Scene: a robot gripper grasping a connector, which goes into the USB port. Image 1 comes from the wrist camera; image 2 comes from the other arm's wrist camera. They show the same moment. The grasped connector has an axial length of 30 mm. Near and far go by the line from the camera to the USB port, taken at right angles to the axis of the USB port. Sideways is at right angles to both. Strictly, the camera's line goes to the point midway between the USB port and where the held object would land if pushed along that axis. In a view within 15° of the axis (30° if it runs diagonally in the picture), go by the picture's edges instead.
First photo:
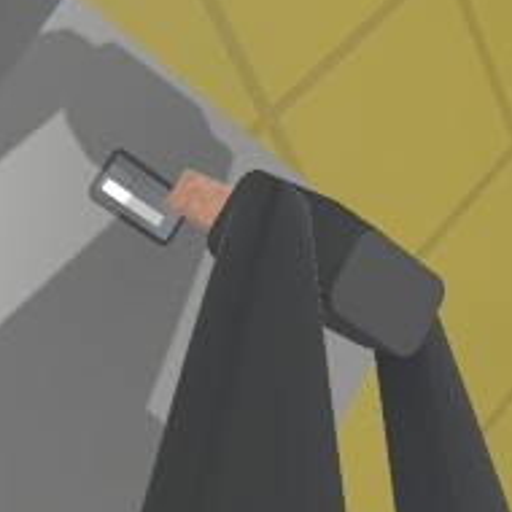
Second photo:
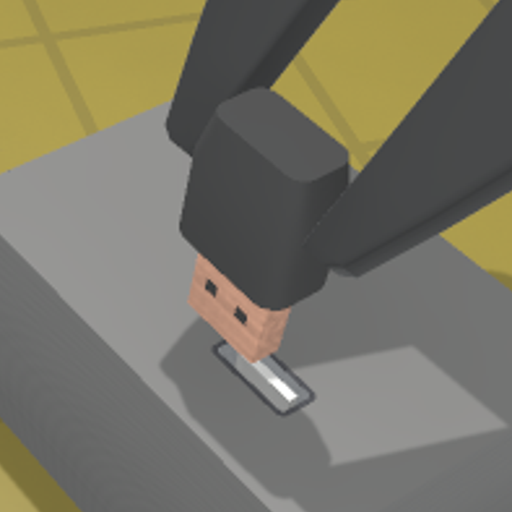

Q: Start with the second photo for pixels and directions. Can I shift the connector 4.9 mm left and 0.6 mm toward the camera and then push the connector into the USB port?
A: Not yet. That move goes the wrong way. Move the connector 4.9 mm right and 0.6 mm toward the camera. Then guide it straight in.
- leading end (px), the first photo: (209, 209)
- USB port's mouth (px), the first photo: (142, 198)
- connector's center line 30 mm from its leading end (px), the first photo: (389, 293)
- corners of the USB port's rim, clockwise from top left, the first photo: (118, 153), (188, 204), (165, 241), (92, 192)
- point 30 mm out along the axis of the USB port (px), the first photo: (313, 284)
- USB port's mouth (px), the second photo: (263, 372)
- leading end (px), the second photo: (231, 326)
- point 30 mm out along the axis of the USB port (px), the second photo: (309, 186)
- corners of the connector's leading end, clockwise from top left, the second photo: (186, 303), (213, 288), (279, 350), (251, 366)
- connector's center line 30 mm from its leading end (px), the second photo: (281, 134)
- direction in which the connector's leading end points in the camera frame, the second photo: [-0.03, 0.64, 0.77]
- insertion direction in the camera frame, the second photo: [-0.01, 0.66, 0.75]
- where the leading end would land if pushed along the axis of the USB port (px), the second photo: (224, 360)
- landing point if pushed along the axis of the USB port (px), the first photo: (178, 194)
